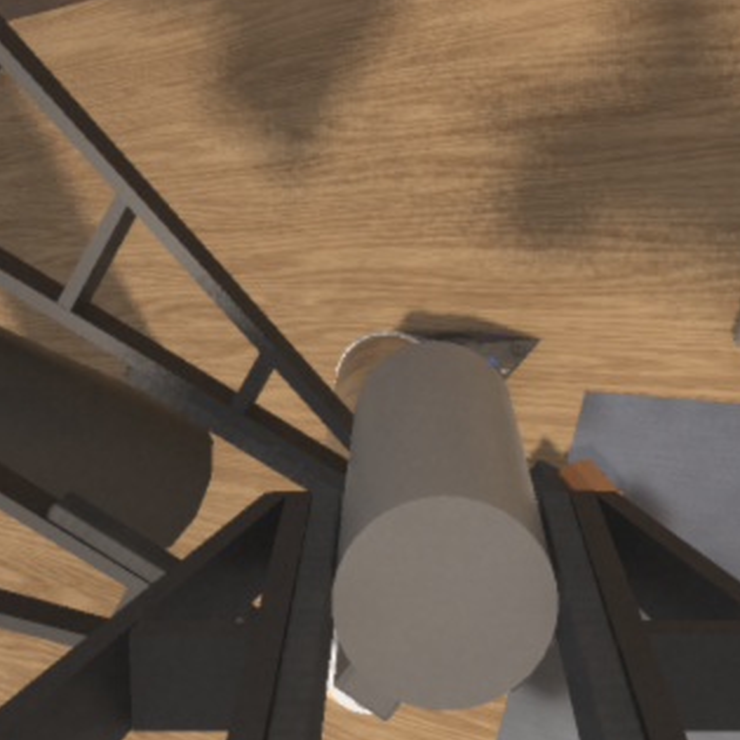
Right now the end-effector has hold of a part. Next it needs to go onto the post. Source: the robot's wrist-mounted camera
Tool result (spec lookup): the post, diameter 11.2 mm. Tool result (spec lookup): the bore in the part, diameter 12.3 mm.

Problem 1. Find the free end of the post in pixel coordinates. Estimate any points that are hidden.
[368, 694]
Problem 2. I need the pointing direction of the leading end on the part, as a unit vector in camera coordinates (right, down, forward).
[0.01, -0.14, 0.99]
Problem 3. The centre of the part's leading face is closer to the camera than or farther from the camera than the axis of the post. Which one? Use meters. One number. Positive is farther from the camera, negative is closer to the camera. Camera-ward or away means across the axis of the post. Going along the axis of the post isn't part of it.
-0.034
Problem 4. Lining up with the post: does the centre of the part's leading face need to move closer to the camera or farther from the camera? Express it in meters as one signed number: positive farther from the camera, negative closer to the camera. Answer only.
+0.034
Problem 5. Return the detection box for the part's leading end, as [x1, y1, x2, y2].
[355, 341, 512, 493]
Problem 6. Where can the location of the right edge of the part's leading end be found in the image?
[513, 419]
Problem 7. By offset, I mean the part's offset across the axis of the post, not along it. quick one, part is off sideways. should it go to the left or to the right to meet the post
to the left
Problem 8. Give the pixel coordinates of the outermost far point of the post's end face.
[368, 709]
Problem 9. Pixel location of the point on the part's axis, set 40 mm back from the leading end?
[444, 599]
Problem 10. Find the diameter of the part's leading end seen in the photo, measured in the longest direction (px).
159 px
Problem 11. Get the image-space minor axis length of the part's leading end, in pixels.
152 px
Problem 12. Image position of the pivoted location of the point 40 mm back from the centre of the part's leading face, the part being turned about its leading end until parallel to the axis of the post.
[444, 599]
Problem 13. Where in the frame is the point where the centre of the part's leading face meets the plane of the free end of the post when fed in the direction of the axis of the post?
[432, 383]
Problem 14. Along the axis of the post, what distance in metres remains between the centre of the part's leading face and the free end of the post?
0.012 m
